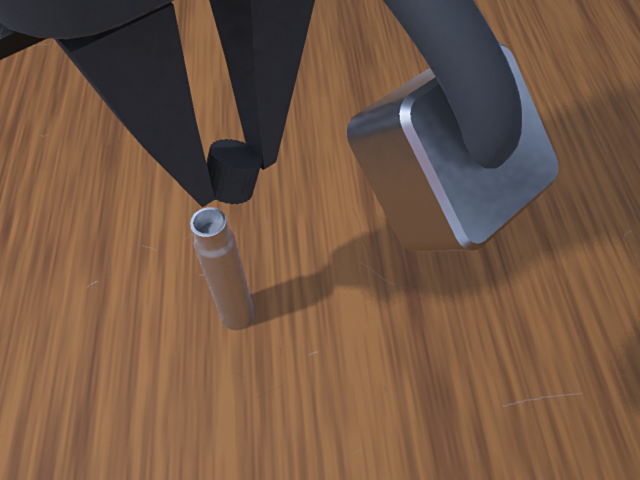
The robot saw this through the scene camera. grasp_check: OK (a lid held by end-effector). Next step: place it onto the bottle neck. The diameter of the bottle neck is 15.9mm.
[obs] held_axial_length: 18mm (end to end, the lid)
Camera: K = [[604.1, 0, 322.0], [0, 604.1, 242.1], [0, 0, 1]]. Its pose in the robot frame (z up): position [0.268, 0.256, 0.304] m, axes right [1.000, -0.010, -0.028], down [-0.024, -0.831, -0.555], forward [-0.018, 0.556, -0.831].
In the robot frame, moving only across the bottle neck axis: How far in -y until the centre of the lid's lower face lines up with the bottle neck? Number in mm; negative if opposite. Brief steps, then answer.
Move right ≈ -11.9 mm, along [0.95, 0.30, 0.00]
Move away from the camera ≈ -7.2 mm, along [-0.30, 0.95, 0.00]
y: -11.9 × 0.3 + -7.2 × 0.95 = -10.4 mm
=> 10.4

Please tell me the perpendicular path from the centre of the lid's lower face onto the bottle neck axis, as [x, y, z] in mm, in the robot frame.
[-9.3, -10.4, 0.0]

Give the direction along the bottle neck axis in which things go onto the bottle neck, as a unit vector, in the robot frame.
[0.00, 0.00, -1.00]

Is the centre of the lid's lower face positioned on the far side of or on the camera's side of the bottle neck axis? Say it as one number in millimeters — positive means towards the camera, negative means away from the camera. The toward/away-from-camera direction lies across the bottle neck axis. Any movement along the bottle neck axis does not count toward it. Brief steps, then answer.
Leading end at [227, 188], bottle neck at [208, 221]
Gap along the axis ≈ 9.5 mm
Pushed straight on, it lands at [230, 201]
Its miss has a component of 12.8 px away from the camera
Scale that way ≈ 1.78 px/mm
Offset = 12.8 / 1.78 = 7.2 mm
=> -7.2

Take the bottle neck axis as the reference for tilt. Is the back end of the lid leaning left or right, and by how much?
Right, 24°

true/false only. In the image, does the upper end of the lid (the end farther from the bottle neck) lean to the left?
false

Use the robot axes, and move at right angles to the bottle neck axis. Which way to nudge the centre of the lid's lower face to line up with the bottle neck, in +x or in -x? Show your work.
Move right ≈ -11.9 mm, along [0.95, 0.30, 0.00]
Move away from the camera ≈ -7.2 mm, along [-0.30, 0.95, 0.00]
x: -11.9 × 0.95 + -7.2 × -0.3 = -9.1 mm
=> -x

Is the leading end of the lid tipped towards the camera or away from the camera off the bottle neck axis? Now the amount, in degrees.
towards, 12°

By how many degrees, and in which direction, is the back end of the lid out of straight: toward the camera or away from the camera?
12°, away from the camera

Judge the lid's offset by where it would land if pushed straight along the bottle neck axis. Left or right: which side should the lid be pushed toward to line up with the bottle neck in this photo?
left

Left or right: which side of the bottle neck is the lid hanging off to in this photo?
right

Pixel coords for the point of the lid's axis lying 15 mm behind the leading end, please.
[234, 159]

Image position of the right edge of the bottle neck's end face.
[225, 216]

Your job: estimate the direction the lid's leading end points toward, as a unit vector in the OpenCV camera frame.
[-0.30, 0.75, 0.59]

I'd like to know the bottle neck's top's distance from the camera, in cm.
27.0 cm

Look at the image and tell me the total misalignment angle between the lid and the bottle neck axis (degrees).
26°
